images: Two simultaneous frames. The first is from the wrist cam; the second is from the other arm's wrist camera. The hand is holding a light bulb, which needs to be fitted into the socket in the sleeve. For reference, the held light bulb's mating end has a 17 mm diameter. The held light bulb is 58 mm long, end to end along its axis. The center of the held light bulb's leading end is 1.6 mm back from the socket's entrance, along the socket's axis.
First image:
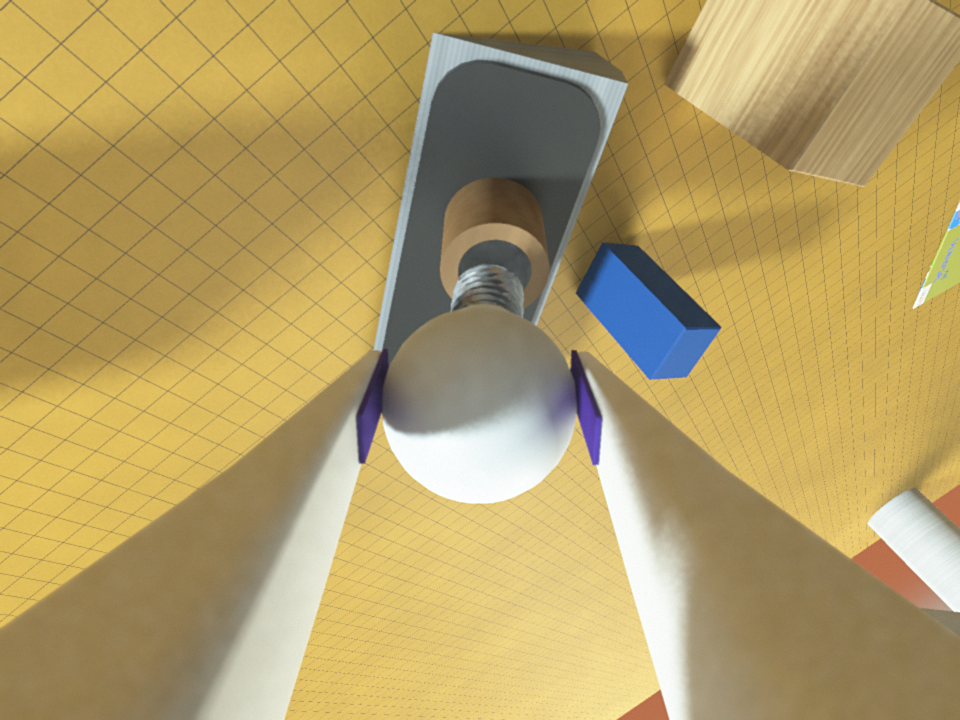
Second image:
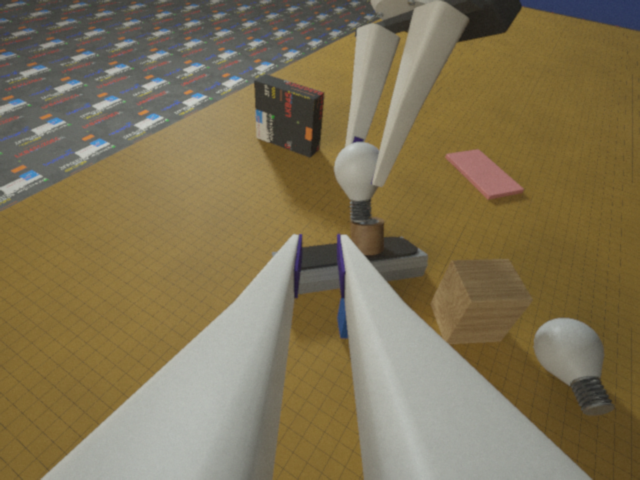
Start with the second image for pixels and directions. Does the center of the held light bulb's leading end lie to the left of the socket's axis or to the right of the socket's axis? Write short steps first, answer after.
Leading end at [361, 219], socket at [367, 221]
Gap along the axis ≈ 1.6 mm
Pushed straight in, it lands at [361, 221]
Its miss has a component of 6.1 px left
Scale that way ≈ 1.3 px/mm
Offset = 6.1 / 1.3 = 4.7 mm
Final answer: Left
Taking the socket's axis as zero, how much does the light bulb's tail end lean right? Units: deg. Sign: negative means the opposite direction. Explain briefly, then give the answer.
Leading end at [361, 219]
50 mm back along its center line: [359, 153]
If it were straight, that would be at [361, 153]
The difference has a component of 1.5 px left
At about 1.37 px/mm, that's 1.5 / 1.37 = 1.1 mm
Its tail end leans asin(1.1 / 50) = 1° that way, so its leading end points right
Final answer: -1
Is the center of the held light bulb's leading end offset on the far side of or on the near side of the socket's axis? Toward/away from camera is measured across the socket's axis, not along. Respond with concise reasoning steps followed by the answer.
The second image: leading end at [361, 219], socket at [367, 221]
The first image: leading end at [488, 292], socket at [494, 271]
Let g be the gap along the axis, d the offset away from the second image's camera, and s the offset to the right in the second image
s ≈ -4.7 mm
In the second image it looks 1.1 mm out along the axis: 0.96 g + 0.29 d = 1.1
In the first image it looks -1.6 mm across the axis (right is positive): -0.81 d + 0.59 s = -1.6
Solving: g = 1.6 mm, d = -1.4 mm
Final answer: Near side
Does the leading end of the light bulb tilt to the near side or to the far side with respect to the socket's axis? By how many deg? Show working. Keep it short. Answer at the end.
If it were straight, the light bulb would be seen about 74° from end-on
It's seen about 76° from end-on
Its tail end leans 76 - 74 = 2° to the far side, so its leading end points to the near side
Final answer: Near side, 2°
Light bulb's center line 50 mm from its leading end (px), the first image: [475, 445]
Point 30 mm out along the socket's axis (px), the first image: [496, 352]
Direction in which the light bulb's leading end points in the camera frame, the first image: [0.06, -0.64, 0.77]
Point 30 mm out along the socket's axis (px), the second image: [367, 182]
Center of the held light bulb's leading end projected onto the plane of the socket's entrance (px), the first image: [488, 288]
